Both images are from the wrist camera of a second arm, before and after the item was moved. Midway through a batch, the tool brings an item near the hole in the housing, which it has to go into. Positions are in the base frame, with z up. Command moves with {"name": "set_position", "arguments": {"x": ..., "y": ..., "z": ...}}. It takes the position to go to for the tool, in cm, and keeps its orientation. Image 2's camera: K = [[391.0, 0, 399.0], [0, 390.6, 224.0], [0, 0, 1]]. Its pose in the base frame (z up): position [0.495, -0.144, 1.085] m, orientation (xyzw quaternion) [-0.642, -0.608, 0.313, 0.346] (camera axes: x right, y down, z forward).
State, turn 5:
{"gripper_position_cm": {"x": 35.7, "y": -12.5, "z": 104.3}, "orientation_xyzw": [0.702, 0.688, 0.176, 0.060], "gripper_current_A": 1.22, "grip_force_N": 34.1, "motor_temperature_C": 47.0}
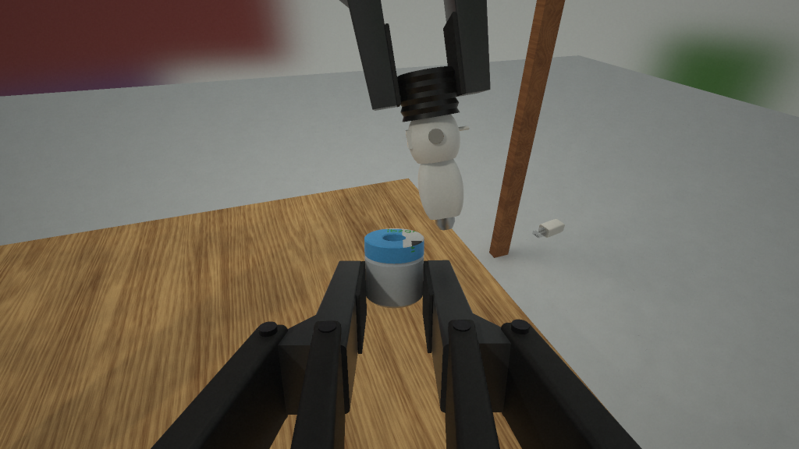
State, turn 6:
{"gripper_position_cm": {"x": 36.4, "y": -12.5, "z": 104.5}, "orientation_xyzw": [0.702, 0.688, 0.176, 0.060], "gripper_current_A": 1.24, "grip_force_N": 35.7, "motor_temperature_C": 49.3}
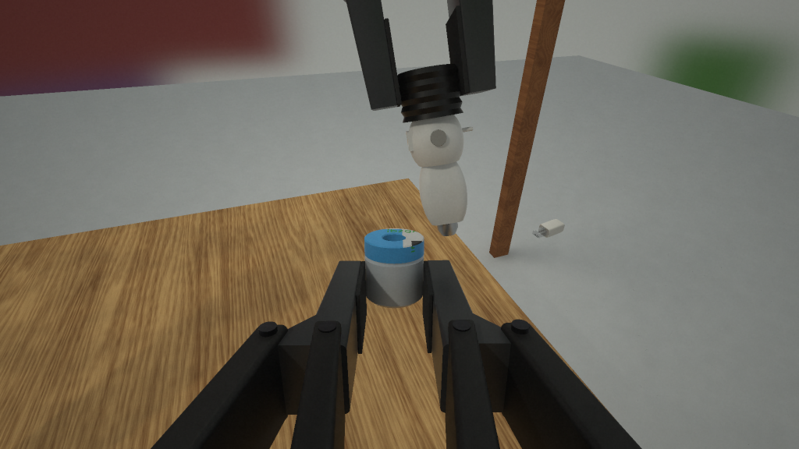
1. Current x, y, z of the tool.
{"x": 36.4, "y": -12.5, "z": 104.5}
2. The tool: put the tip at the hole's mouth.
{"name": "set_position", "arguments": {"x": 36.3, "y": -14.5, "z": 104.3}}
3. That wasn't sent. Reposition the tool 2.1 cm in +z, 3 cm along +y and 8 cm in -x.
{"name": "set_position", "arguments": {"x": 28.4, "y": -9.5, "z": 106.6}}
